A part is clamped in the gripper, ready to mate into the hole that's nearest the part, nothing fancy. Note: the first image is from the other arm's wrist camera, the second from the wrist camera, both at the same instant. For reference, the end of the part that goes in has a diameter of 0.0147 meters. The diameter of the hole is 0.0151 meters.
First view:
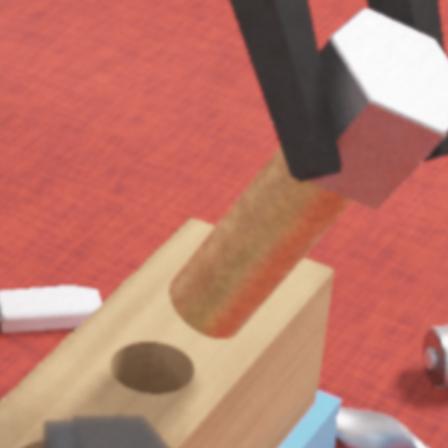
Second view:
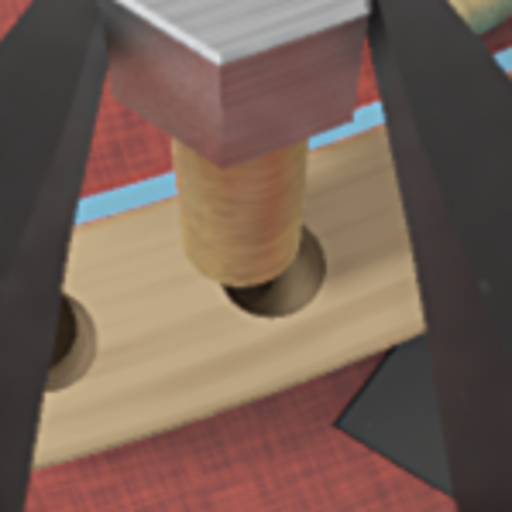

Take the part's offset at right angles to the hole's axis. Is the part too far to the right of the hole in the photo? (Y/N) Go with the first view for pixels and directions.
Y
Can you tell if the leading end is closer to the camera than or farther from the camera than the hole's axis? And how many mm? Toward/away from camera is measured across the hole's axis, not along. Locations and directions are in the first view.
2.1 mm farther
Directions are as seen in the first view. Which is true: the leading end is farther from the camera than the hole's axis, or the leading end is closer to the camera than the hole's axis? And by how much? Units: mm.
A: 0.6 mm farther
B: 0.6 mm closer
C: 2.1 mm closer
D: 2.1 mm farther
D
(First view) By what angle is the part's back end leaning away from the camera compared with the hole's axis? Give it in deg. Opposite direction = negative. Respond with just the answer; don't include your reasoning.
-9
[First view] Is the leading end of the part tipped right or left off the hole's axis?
Left
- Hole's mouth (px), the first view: (152, 367)
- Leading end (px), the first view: (205, 305)
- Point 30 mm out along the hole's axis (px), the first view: (163, 226)
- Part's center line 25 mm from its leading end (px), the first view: (281, 215)
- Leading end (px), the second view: (240, 234)
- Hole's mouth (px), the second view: (272, 266)
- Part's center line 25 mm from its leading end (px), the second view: (240, 141)
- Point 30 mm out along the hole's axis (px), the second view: (341, 267)
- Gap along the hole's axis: 13.1 mm
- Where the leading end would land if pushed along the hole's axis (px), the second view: (217, 236)
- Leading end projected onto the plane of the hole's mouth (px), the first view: (200, 364)
